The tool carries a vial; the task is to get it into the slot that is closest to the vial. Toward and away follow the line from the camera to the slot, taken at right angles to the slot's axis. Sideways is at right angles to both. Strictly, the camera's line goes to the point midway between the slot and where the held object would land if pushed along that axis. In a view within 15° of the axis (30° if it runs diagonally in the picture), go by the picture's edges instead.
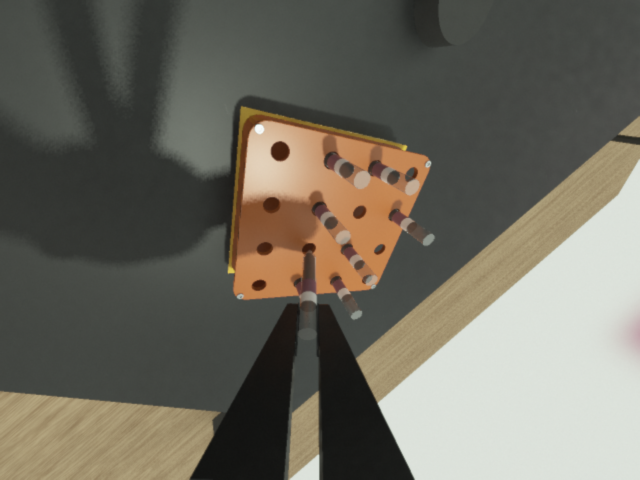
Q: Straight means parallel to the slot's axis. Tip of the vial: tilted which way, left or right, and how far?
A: 17° to the right
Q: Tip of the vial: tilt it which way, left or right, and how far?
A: 17° to the left
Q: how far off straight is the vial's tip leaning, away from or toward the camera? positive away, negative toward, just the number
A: +9°
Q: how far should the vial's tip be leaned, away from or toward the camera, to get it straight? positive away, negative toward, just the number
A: -9°
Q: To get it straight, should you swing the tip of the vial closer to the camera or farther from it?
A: closer
